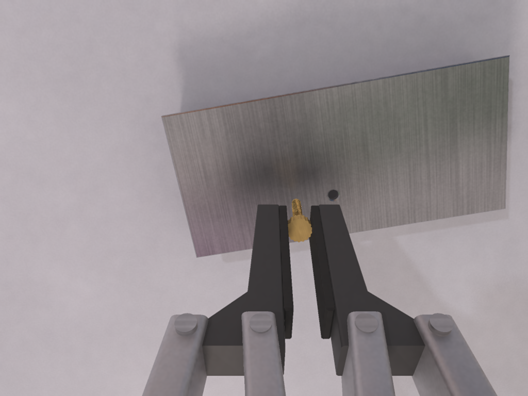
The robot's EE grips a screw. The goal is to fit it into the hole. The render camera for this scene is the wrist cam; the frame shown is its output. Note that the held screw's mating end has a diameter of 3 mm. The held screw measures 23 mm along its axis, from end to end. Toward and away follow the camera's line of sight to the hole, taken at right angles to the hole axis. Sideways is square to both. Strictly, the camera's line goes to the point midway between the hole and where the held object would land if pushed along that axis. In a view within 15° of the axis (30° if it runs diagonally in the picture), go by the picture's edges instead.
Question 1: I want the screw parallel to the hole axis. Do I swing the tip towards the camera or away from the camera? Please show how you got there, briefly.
Tip at [296, 202]
20 mm back along its center line: [298, 226]
If it were straight, that would be at [302, 227]
The difference has a component of 2.0 px towards the camera
At about 3.24 px/mm, that's 2.0 / 3.24 = 0.6 mm
Its tail end leans asin(0.6 / 20) = 2° that way, so its tip points away from the camera
=> towards
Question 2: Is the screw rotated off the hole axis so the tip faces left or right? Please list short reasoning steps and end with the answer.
Tip at [296, 202]
20 mm back along its center line: [298, 226]
If it were straight, that would be at [302, 227]
The difference has a component of 2.7 px left
At about 3.54 px/mm, that's 2.7 / 3.54 = 0.8 mm
Its tail end leans asin(0.8 / 20) = 2° that way, so its tip points right
=> right
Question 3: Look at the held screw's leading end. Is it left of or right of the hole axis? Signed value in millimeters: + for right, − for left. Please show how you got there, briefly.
Tip at [296, 202], hole at [333, 195]
Gap along the axis ≈ 8.7 mm
Pushed straight in, it lands at [294, 193]
Its miss has a component of 36.6 px left
Scale that way ≈ 2.91 px/mm
Offset = 36.6 / 2.91 = 12.6 mm
=> -12.6
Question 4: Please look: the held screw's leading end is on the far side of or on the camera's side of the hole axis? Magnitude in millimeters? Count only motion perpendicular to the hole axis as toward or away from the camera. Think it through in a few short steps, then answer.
Tip at [296, 202], hole at [333, 195]
Gap along the axis ≈ 8.7 mm
Pushed straight in, it lands at [294, 193]
Its miss has a component of 14.7 px towards the camera
Scale that way ≈ 2.7 px/mm
Offset = 14.7 / 2.7 = 5.4 mm
=> 5.4 mm to the camera's side
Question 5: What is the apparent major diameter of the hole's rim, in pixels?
11
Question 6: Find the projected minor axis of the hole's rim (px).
10
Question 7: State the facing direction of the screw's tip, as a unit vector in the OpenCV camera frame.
[0.04, -0.33, 0.94]
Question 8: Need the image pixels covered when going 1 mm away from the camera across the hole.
2.7
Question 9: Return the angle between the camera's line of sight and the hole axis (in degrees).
22
